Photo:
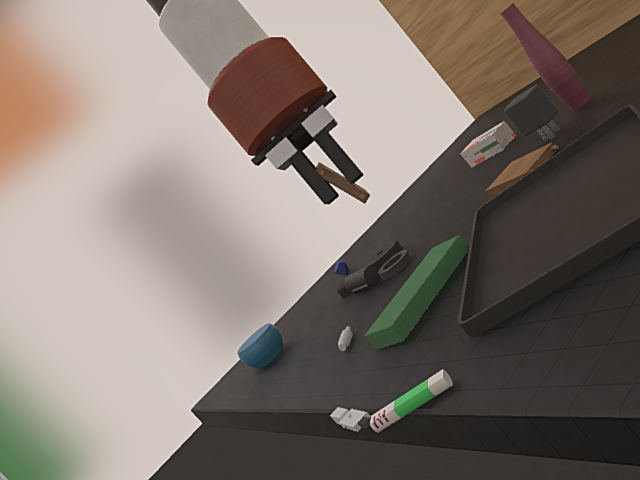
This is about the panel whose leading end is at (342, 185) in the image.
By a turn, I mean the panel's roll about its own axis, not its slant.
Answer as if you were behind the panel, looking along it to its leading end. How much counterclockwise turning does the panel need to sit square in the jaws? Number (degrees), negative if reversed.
19

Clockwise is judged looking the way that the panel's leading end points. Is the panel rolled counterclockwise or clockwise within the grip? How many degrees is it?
Clockwise, 19°

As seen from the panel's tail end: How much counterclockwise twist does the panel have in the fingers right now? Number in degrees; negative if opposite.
-19

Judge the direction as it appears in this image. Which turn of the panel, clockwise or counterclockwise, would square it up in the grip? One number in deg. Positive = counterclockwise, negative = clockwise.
-19
